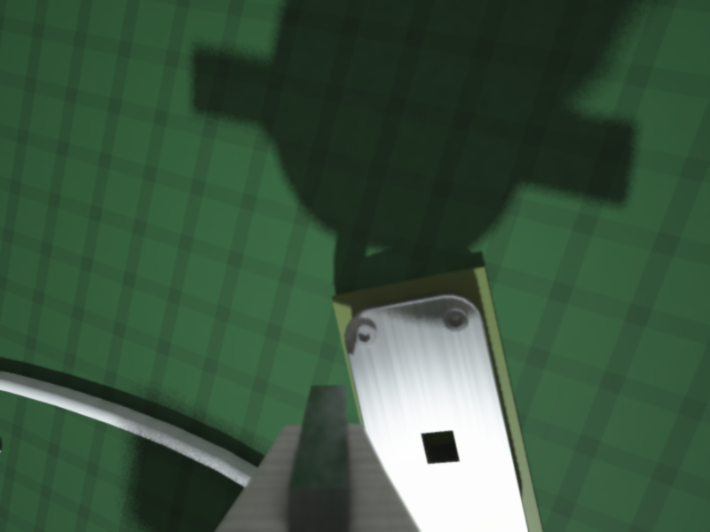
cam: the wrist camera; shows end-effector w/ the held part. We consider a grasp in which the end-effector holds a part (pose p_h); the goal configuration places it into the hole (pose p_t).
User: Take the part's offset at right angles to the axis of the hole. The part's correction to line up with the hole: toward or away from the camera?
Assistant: Away
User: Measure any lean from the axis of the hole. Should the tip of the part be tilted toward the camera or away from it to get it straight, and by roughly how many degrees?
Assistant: Toward the camera, 4°
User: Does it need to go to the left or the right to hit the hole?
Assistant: right
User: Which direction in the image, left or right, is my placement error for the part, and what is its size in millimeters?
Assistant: Left, 25.1 mm
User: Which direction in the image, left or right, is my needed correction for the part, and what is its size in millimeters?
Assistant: Right, 25.1 mm
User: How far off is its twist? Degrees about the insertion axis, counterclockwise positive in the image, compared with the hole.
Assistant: -13
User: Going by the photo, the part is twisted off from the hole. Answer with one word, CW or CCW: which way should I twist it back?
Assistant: CCW
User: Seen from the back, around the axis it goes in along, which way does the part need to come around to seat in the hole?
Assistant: Counterclockwise
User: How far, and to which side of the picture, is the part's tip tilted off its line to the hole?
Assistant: 14° to the left
